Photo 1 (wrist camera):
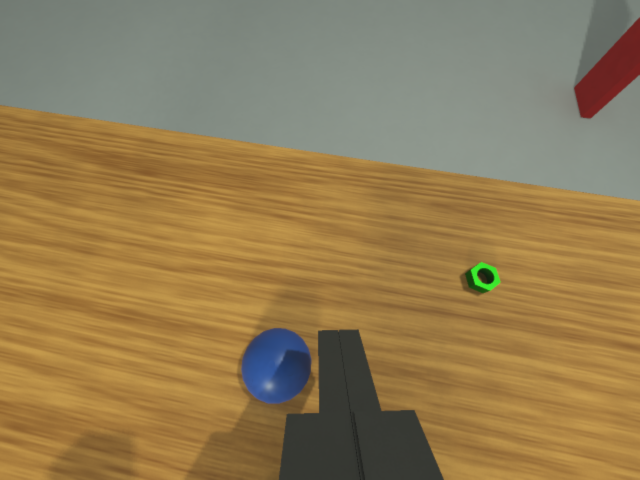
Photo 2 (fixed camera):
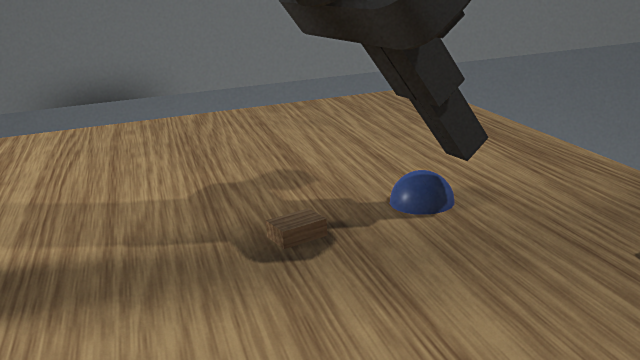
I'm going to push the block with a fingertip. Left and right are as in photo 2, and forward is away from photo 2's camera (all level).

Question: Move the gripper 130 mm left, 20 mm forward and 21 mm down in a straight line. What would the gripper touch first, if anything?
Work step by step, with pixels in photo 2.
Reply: Path of the gripper's tip: (468, 147) to (279, 176)
Height above the table: 51 mm to 30 mm
Nothing is in the way.
Answer: Nothing
